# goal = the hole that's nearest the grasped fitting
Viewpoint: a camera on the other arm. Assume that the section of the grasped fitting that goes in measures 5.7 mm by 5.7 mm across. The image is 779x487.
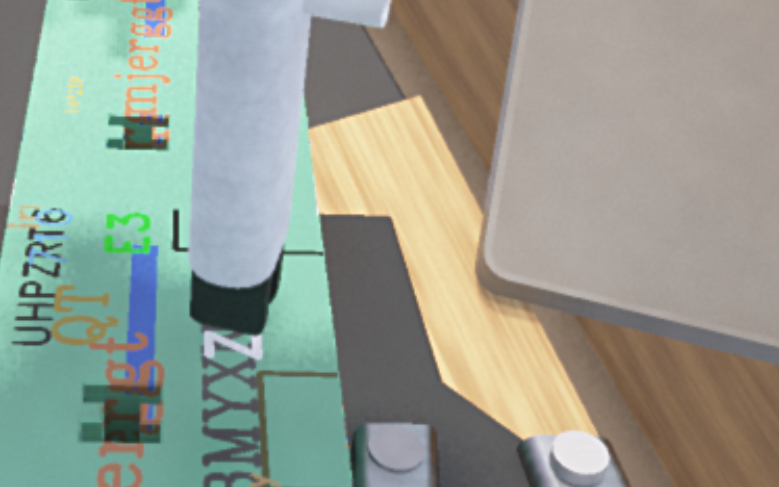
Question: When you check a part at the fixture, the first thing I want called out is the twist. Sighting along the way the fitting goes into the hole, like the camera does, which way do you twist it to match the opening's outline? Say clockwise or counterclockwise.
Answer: counterclockwise
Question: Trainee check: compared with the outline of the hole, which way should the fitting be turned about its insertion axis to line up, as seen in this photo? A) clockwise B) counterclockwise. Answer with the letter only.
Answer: B
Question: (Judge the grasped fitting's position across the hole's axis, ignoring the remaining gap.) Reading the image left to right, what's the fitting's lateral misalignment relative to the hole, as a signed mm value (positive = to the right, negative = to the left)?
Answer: +8.4 mm
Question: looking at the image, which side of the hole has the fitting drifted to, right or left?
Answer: right
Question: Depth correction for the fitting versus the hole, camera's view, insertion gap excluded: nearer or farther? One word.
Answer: nearer
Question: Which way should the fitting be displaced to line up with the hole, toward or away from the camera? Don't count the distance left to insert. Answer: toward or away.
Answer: toward
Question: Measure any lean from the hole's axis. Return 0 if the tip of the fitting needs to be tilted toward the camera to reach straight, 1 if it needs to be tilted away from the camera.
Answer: 0
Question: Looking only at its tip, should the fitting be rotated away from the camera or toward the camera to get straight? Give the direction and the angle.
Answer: Toward the camera, 2°
